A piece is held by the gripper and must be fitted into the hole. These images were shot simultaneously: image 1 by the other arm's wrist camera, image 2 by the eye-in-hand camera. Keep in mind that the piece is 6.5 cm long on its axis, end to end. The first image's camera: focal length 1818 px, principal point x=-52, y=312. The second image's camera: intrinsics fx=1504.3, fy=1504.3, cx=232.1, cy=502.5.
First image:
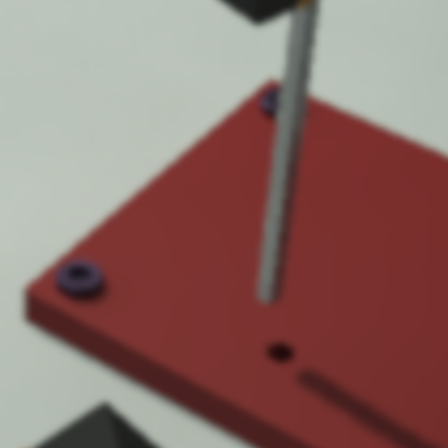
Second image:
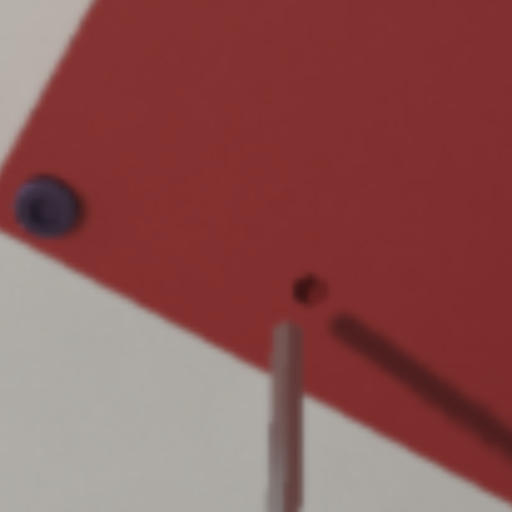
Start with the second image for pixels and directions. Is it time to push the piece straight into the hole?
Not yet. Twist the piece 2.5° clockwise, as seen from its back end. Move the piece 2.3 mm right. Then push it straight in.
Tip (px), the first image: x=269, y=296
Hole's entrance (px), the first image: x=280, y=352
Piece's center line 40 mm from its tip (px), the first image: x=301, y=40
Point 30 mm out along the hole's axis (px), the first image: x=305, y=176
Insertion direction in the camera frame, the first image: [0.03, 0.72, 0.70]
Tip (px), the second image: x=288, y=334
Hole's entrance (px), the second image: x=310, y=290
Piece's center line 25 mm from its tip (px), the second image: x=284, y=485
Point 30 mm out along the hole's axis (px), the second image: x=312, y=455
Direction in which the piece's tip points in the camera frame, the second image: [0.04, -0.61, 0.79]
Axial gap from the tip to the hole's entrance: 9.6 mm
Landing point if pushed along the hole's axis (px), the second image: x=288, y=287
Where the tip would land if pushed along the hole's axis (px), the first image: x=262, y=349
